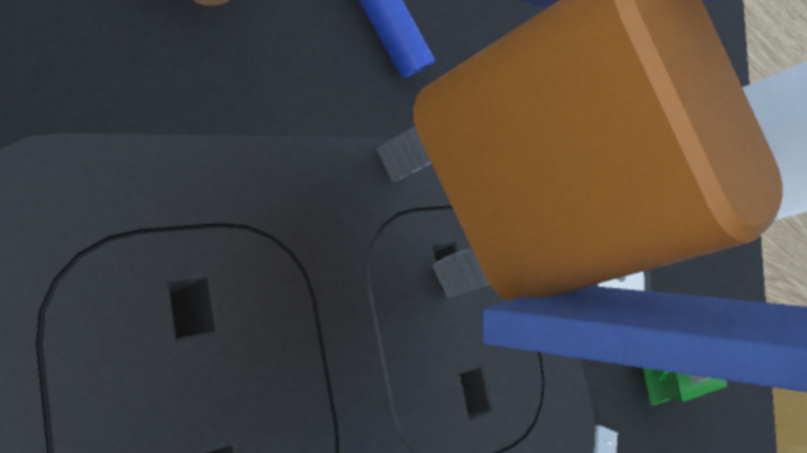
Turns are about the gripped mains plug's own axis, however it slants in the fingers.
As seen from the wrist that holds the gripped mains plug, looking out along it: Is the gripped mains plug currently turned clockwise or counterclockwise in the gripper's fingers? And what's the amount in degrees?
18° counterclockwise

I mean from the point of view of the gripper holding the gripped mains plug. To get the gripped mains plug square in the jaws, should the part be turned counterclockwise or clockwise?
clockwise

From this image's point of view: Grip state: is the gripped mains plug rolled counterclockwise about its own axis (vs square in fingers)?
yes

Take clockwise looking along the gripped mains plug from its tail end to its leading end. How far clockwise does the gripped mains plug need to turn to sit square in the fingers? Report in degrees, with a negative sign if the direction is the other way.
18

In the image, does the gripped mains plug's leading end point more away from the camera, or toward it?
away
